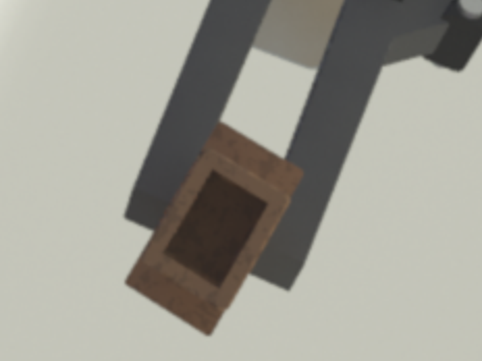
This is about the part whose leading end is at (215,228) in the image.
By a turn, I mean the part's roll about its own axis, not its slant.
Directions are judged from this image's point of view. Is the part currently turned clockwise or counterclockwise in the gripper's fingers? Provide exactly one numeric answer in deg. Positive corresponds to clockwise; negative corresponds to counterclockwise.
+7.9
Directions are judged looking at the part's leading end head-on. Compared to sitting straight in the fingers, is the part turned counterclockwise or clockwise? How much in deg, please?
Clockwise, 7.9 deg
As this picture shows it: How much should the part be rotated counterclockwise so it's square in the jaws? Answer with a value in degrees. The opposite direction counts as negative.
+7.9
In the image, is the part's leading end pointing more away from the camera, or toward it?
Toward
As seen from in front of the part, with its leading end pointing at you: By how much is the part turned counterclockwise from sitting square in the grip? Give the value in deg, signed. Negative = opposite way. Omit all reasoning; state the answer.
-7.9
